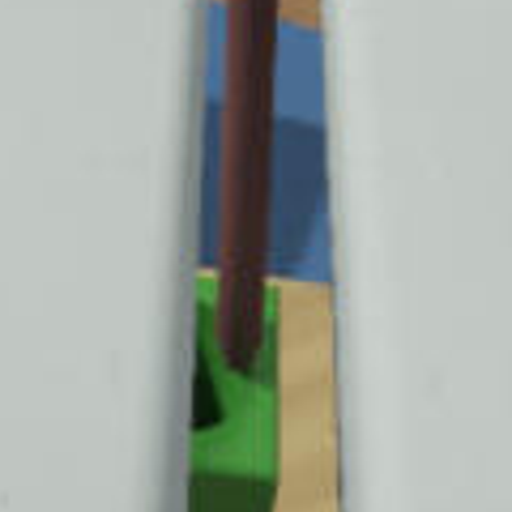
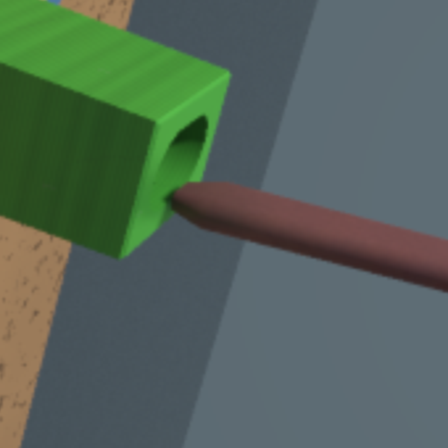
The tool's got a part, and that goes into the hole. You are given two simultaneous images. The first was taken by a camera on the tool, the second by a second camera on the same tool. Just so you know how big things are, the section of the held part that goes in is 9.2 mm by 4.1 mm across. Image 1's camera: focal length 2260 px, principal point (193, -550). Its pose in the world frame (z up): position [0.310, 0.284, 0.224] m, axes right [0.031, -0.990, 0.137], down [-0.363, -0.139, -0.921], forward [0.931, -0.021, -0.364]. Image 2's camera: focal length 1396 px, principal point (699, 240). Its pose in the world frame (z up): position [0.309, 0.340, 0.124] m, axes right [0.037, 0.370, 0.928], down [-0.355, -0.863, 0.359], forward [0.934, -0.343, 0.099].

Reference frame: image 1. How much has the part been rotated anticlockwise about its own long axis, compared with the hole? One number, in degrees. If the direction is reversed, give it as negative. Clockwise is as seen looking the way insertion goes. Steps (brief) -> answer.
Across its leading end, its midline runs from (224, 348) to (253, 349)
Matched to the hole, that would run from (224, 348) to (253, 349)
So it's rolled about 0°
Final answer: 0
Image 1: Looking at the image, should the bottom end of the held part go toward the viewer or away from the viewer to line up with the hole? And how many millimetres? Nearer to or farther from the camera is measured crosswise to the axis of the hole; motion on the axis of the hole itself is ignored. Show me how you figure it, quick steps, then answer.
Image 1: leading end at (238, 348), hole at (180, 361)
Image 2: leading end at (180, 196), hole at (180, 162)
Let g be the gap along the axis, d the offset away from image 1's camera, and s the offset to the right in image 1
s ≈ 4.8 mm
In image 1 it looks 2.0 mm out along the axis: 0.73 g + 0.68 d - 0.01 s = 2.0
In image 2 it looks 1.4 mm out along the axis: 0.97 g + 0.24 d + 0.08 s = 1.4
Solving: g = 0.4 mm, d = 2.6 mm
Final answer: Toward, 2.6 mm
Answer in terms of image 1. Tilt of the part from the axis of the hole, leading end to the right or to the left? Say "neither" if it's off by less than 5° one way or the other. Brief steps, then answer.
Leading end at (238, 348)
30 mm back along its center line: (250, 59)
If it were straight, that would be at (291, 64)
The difference has a component of 41.9 px to the left
At about 12.24 px/mm, that's 41.9 / 12.24 = 3.4 mm
Its back end leans asin(3.4 / 30) = 7° that way, so its leading end points to the right
Final answer: Right
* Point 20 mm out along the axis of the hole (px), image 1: (212, 174)
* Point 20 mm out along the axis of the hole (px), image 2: (343, 224)
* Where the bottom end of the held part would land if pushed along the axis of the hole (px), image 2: (175, 194)
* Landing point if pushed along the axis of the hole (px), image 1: (237, 353)
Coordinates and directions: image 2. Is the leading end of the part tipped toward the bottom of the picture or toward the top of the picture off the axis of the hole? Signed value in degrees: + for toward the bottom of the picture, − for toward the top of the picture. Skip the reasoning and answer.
6
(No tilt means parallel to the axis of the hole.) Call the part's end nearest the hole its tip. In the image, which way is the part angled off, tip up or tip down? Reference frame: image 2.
Tip down
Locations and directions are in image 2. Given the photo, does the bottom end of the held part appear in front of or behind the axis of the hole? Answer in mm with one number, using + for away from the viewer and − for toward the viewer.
3.8
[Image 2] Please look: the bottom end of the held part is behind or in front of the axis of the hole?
Behind
